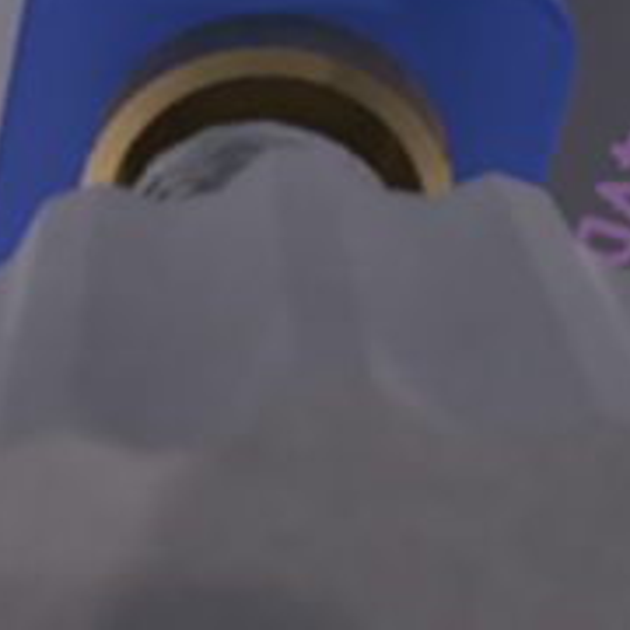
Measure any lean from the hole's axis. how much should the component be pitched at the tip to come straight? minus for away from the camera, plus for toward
+6.6°
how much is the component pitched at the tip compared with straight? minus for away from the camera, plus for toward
-6.6°
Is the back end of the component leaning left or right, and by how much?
Right, 3.2°
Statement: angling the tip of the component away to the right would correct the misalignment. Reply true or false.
true
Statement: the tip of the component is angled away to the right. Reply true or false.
false
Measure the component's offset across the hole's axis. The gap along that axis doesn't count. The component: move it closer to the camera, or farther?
Closer
